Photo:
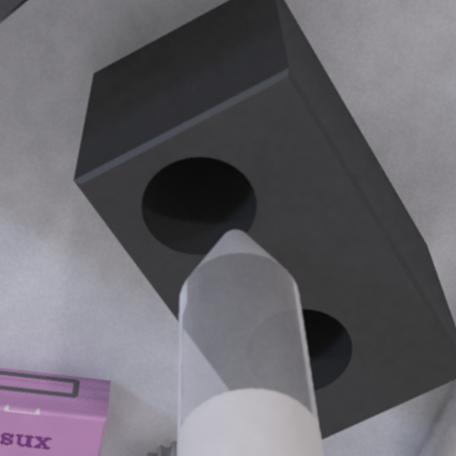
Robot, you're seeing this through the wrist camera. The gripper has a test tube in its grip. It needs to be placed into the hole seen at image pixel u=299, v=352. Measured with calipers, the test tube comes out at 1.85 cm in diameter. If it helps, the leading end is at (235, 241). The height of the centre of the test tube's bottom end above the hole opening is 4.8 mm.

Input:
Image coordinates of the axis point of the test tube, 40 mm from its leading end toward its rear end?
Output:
(246, 410)

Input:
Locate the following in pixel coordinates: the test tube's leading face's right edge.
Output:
(249, 239)

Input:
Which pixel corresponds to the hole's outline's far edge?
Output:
(303, 393)

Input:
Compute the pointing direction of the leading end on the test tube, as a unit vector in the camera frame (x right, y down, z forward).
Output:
[-0.05, -0.44, 0.90]

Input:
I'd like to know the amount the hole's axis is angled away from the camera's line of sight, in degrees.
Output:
40°

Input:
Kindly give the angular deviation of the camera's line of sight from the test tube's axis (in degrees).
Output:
34°

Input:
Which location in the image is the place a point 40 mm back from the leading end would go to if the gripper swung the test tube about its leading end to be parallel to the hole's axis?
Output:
(246, 410)

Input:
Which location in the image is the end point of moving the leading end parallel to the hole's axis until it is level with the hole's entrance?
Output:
(234, 225)

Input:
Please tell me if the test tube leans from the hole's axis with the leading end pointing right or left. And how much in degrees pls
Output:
0°

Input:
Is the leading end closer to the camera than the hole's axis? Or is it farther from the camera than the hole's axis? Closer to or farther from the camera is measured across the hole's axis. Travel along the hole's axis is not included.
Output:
Closer

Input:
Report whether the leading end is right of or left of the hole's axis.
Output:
Left

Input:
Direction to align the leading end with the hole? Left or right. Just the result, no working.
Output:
Right
